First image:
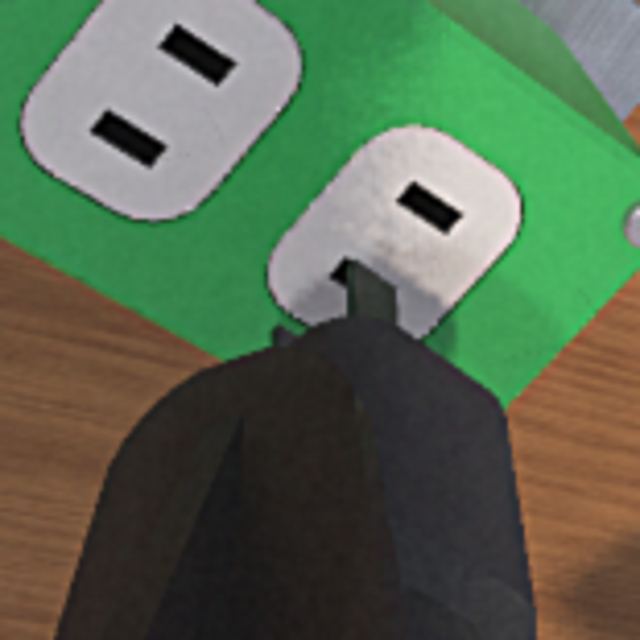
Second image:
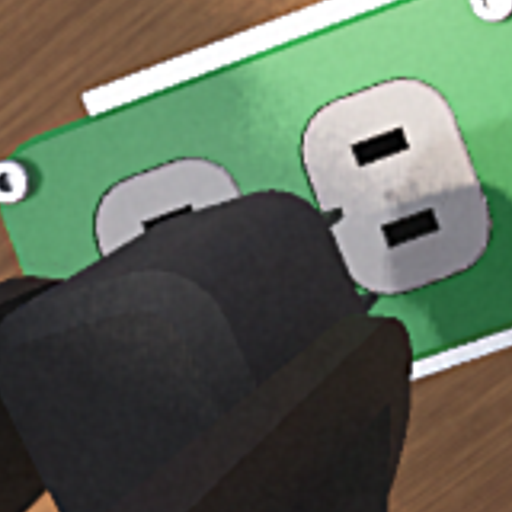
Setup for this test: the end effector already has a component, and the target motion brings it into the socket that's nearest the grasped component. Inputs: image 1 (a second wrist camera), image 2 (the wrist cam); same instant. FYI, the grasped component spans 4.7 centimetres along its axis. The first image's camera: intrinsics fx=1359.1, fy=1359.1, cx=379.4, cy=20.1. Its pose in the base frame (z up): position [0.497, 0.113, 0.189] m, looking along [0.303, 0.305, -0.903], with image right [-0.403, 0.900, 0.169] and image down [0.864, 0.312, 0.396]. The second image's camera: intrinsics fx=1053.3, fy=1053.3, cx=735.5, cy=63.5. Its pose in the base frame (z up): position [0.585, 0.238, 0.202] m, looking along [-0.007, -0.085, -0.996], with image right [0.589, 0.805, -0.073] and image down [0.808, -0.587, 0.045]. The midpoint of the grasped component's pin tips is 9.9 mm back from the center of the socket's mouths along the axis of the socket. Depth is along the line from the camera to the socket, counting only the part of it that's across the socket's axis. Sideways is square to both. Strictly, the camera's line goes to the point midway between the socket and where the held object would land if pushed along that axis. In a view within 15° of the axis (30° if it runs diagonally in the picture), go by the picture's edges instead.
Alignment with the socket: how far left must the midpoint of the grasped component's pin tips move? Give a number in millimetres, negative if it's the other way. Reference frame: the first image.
-9.0
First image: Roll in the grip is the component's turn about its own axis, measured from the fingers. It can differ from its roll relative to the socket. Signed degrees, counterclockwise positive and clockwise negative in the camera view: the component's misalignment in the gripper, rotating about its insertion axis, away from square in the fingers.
24°
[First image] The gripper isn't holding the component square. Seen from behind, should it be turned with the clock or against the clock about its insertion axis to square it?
It should be turned with the clock.
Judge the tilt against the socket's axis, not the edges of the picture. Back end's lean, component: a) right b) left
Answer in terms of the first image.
b
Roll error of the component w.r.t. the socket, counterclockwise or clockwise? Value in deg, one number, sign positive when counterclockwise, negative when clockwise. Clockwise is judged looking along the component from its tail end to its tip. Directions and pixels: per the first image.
-3
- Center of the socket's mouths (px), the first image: [396, 245]
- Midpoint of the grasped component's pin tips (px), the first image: [332, 307]
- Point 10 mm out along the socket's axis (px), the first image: [411, 293]
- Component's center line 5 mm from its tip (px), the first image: [332, 337]
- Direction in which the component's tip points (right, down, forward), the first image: [-0.03, -0.49, 0.87]
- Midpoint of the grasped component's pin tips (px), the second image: [340, 258]
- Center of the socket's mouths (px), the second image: [395, 187]
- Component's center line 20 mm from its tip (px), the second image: [270, 324]
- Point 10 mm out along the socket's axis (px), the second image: [366, 199]
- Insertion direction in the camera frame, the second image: [0.07, -0.04, 1.00]
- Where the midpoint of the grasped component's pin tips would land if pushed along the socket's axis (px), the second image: [370, 243]
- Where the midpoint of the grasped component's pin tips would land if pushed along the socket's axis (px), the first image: [321, 258]
